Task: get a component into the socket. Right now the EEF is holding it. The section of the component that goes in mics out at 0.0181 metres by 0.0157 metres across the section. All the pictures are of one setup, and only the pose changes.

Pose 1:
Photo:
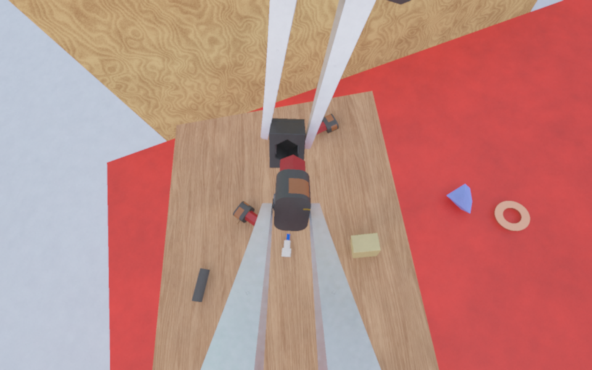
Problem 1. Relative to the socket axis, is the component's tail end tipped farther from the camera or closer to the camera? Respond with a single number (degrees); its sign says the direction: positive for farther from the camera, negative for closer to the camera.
10.9
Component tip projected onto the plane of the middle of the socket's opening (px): [292, 150]

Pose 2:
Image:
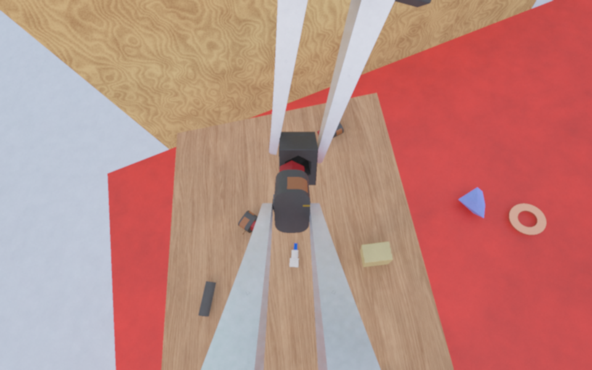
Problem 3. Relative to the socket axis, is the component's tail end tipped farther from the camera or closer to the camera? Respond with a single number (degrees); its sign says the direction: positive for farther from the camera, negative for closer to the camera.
1.5
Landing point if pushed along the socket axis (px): [291, 170]

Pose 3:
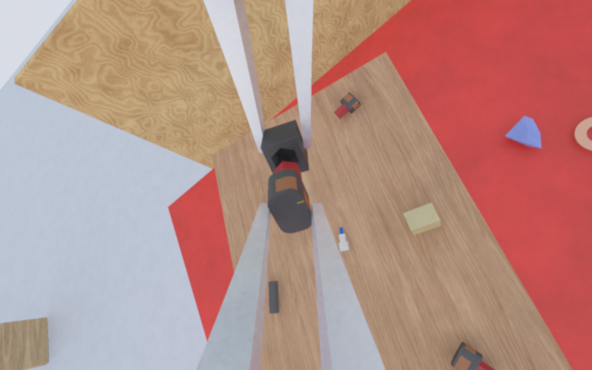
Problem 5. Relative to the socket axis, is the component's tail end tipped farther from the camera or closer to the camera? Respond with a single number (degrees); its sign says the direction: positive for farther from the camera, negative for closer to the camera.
0.3
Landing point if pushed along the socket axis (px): [287, 164]

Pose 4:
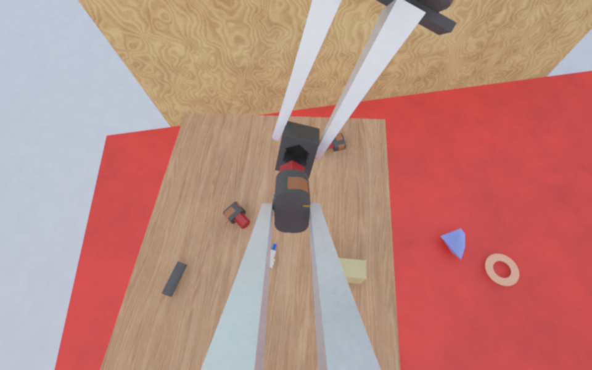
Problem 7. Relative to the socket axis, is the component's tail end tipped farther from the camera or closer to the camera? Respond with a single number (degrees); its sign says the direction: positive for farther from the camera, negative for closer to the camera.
3.7
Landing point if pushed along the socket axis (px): [293, 164]

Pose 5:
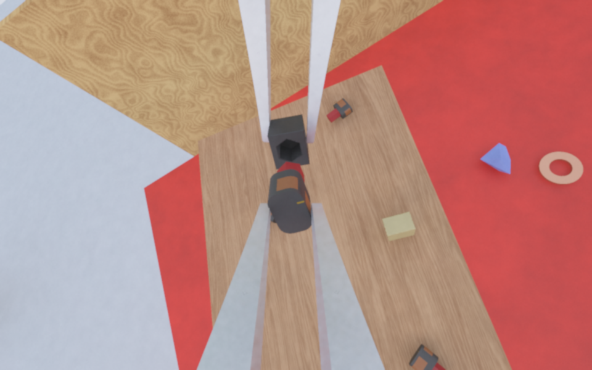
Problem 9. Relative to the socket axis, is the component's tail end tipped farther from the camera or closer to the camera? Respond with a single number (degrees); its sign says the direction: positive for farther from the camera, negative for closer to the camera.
-0.8
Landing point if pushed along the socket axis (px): [290, 157]
